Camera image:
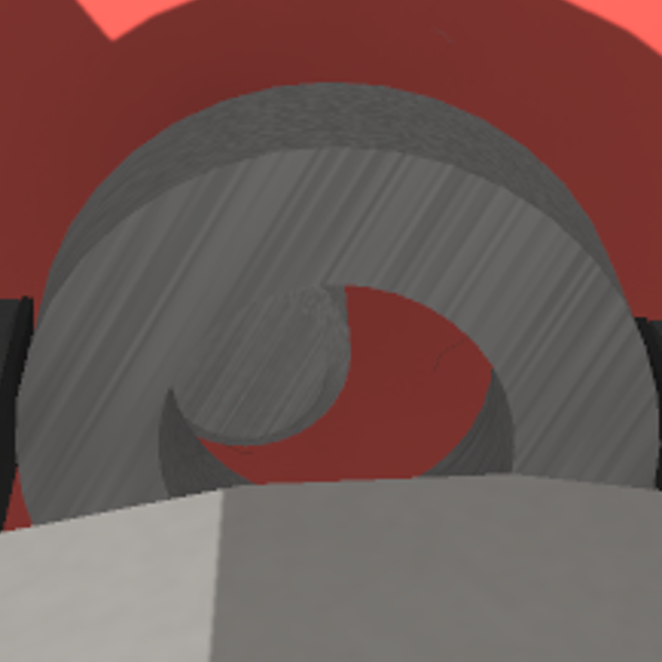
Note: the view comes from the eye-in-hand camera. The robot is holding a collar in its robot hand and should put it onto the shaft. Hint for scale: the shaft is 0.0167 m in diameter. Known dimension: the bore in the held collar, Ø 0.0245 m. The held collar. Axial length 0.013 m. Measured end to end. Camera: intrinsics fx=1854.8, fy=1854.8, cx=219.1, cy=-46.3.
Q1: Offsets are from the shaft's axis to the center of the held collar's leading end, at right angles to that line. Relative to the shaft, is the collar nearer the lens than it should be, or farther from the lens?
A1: Nearer
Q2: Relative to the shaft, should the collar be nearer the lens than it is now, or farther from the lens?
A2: Farther
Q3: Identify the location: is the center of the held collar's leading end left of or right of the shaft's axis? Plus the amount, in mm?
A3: Right, 6.6 mm
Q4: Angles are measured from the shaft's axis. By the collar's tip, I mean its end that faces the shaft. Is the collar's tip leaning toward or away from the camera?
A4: It's leaning away from the camera.
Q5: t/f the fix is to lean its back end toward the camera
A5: false
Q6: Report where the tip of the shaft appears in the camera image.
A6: (243, 366)
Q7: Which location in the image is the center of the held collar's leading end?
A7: (330, 357)
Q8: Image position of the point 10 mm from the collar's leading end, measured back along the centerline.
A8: (334, 426)
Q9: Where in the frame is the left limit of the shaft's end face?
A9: (161, 367)
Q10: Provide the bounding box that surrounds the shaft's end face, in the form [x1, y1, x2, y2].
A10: [161, 293, 325, 437]
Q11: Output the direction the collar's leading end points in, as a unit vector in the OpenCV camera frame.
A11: [0.03, -0.28, 0.96]
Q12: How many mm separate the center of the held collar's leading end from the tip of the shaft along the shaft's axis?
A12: 2.1 mm
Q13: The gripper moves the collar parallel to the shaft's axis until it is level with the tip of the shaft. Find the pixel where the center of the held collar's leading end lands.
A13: (329, 343)
